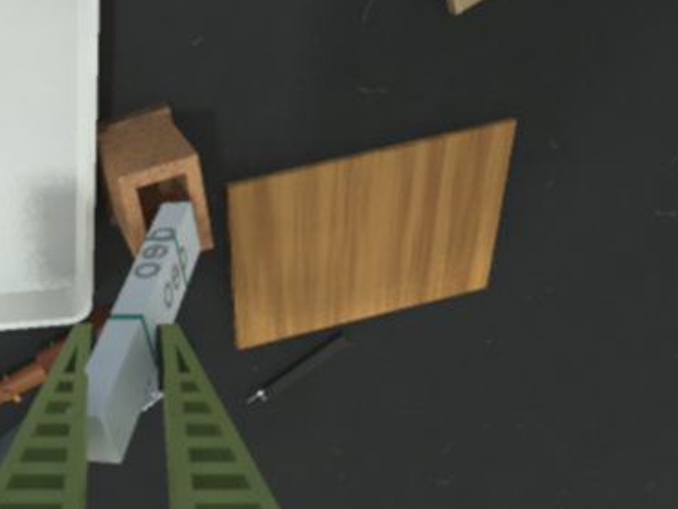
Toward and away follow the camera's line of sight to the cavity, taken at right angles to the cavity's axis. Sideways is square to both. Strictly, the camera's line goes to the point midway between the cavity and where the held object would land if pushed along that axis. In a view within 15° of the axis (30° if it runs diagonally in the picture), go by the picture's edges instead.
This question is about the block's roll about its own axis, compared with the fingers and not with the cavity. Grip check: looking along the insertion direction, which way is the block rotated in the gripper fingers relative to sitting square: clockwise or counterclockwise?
Counterclockwise

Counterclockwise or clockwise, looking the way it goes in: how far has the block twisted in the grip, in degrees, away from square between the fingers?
counterclockwise, 15 degrees

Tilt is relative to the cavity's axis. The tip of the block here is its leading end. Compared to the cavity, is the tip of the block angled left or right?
Right.

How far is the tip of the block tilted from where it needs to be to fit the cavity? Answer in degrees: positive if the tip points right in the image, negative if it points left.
+29°

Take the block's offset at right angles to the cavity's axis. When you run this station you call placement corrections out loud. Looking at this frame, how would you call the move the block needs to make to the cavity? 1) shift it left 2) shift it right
1

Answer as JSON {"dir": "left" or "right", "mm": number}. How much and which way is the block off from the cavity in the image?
{"dir": "right", "mm": 2.0}

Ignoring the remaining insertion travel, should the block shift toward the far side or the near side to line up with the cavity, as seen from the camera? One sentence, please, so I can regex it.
It should shift toward the near side.

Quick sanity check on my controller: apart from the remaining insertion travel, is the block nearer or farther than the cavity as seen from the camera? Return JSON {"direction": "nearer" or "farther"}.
{"direction": "farther"}
